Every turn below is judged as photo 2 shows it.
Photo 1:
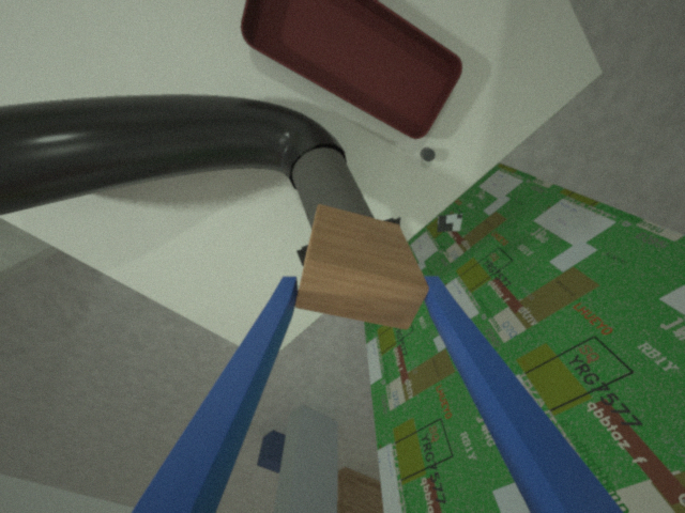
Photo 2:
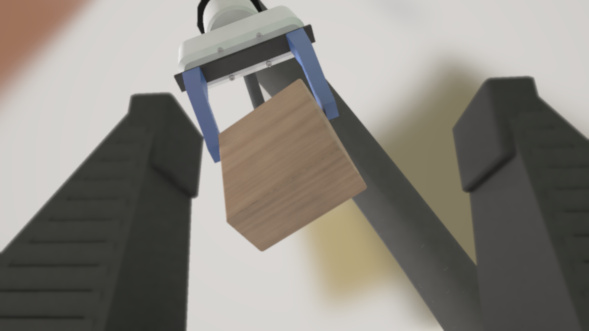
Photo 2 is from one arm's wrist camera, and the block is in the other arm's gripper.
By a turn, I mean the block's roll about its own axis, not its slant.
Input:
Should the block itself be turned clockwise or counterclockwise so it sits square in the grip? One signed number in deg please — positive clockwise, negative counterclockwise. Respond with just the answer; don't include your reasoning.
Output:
16
